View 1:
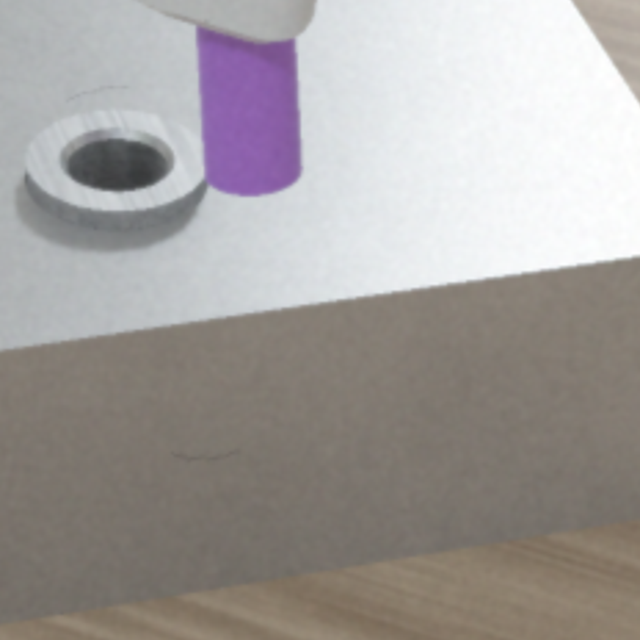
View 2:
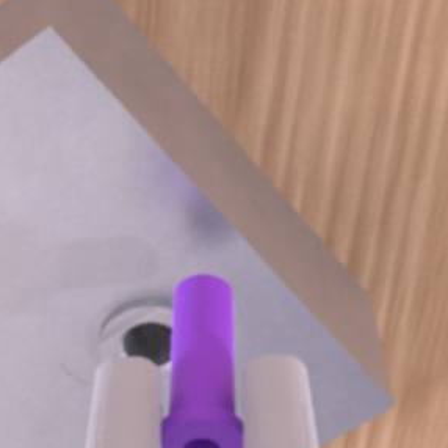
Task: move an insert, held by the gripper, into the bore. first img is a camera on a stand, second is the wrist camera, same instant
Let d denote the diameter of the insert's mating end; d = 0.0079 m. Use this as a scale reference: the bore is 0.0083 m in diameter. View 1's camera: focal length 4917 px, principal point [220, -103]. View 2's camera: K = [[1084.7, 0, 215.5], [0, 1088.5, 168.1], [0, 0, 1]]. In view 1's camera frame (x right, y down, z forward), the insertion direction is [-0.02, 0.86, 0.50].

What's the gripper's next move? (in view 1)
Tilt the insert's tail end 4° right and 3° towards the camera, pivoting on its tip. Shift the insert 11.1 mm left and 12.3 mm away from the camera. Then guide it straight in.
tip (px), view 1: [253, 171]
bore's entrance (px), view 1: [117, 159]
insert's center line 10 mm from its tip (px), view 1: [247, 61]
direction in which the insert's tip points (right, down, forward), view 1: [0.05, 0.89, 0.46]
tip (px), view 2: [203, 296]
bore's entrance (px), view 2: [151, 347]
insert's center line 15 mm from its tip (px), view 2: [202, 381]
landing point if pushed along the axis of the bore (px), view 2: [202, 264]
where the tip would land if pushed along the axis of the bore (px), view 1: [251, 246]

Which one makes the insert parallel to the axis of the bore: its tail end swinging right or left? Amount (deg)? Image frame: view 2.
1° right
